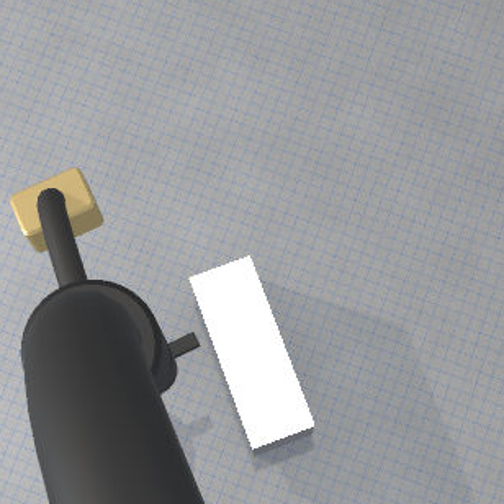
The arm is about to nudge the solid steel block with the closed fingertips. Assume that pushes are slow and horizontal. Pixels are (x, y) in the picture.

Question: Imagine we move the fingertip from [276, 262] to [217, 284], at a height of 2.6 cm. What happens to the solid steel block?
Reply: It slides, and turns counterclockwise by about 25° (seen from above).
